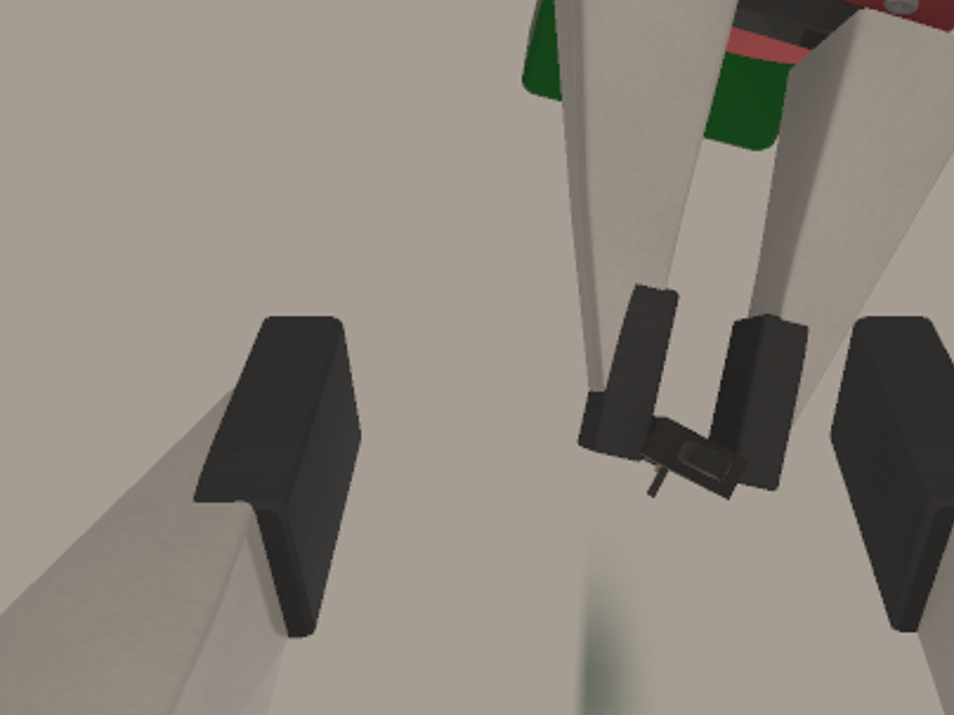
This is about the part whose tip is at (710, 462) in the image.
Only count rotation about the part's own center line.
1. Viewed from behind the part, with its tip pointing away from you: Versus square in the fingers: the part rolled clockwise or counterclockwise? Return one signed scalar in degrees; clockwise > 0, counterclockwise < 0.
-15.3

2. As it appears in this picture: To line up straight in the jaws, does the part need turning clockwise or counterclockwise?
Counterclockwise

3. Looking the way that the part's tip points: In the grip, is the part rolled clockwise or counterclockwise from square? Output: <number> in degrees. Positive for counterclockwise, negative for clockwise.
15.3

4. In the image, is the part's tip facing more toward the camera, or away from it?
Toward

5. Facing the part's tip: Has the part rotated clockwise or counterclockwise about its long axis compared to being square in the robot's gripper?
Clockwise
